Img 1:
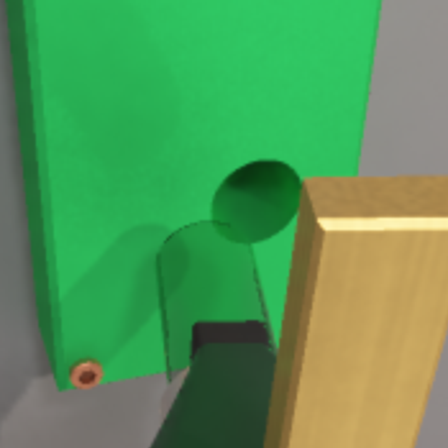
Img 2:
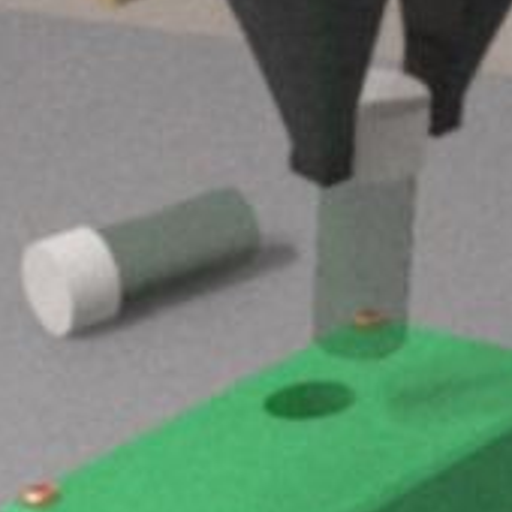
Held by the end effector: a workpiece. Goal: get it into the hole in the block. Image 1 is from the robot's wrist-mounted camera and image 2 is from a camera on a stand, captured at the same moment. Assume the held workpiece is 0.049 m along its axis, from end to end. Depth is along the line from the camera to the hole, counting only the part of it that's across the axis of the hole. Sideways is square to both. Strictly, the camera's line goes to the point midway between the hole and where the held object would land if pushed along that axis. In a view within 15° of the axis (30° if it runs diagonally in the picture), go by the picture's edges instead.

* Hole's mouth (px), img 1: (256, 202)
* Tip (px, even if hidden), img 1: (204, 260)
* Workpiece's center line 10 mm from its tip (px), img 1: (210, 295)
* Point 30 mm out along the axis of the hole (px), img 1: (319, 298)
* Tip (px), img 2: (359, 339)
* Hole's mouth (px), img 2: (310, 400)
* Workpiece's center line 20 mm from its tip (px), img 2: (364, 240)
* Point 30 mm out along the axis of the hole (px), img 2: (291, 247)
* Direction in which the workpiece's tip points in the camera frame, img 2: [-0.05, 0.90, 0.42]
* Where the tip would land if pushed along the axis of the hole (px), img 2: (368, 416)
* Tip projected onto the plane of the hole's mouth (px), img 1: (179, 214)
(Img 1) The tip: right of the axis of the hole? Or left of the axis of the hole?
Left
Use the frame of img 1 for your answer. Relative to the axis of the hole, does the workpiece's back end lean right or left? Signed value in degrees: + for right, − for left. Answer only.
-10
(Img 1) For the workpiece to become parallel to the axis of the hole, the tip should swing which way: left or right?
Left
